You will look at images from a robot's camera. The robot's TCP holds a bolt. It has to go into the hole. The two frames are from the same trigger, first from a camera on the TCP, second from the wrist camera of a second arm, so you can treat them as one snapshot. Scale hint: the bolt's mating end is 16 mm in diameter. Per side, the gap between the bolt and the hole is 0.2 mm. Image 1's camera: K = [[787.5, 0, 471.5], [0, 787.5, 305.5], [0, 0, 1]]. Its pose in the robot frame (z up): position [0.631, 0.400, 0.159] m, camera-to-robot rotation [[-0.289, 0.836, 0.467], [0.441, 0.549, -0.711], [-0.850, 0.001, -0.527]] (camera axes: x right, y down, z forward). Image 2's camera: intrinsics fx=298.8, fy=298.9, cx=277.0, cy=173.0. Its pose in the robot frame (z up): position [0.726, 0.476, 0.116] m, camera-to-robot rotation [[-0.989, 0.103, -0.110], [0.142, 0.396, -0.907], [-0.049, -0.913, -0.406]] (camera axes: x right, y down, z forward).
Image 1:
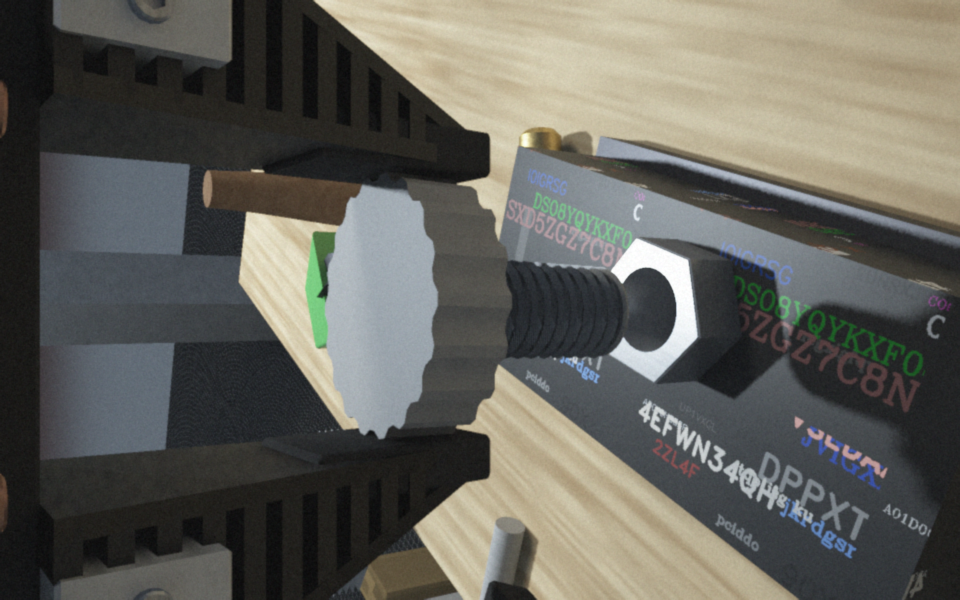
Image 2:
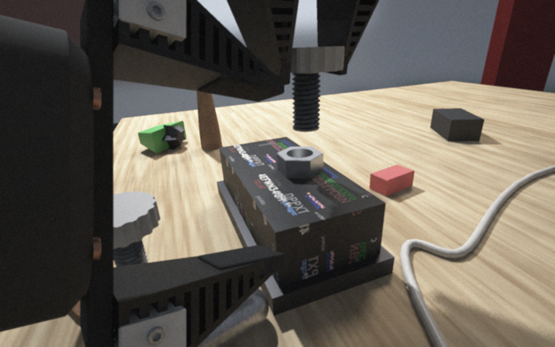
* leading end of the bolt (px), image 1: (600, 312)
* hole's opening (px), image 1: (645, 309)
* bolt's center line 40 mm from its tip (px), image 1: (391, 305)
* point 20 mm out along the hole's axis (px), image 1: (562, 309)
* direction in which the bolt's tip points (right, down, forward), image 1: [0.85, 0.03, 0.52]
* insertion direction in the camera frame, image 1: [0.85, 0.00, 0.53]
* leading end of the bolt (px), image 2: (305, 128)
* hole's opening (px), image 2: (299, 153)
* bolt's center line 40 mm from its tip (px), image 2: (306, 53)
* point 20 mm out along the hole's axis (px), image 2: (299, 120)
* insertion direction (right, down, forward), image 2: [0.05, 0.91, 0.41]
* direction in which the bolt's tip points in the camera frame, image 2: [0.03, 0.92, 0.38]
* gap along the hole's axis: 16.2 mm
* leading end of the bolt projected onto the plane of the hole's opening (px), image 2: (306, 155)
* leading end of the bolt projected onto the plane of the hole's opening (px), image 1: (667, 311)
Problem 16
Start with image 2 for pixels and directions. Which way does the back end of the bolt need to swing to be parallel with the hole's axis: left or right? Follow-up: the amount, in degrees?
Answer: left, 1.0°
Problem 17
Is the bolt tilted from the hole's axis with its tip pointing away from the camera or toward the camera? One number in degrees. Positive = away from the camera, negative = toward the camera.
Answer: -1.4
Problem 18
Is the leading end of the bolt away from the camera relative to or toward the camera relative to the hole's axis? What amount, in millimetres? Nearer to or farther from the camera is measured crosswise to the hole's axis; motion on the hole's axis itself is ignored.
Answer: toward, 4.3 mm
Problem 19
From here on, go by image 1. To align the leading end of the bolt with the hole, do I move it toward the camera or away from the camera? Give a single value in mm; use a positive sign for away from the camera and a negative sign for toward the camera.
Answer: 5.8
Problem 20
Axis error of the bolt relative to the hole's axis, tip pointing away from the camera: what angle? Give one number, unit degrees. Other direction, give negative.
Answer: -0.2
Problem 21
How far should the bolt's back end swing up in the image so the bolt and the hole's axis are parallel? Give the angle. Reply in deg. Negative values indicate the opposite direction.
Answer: -1.7
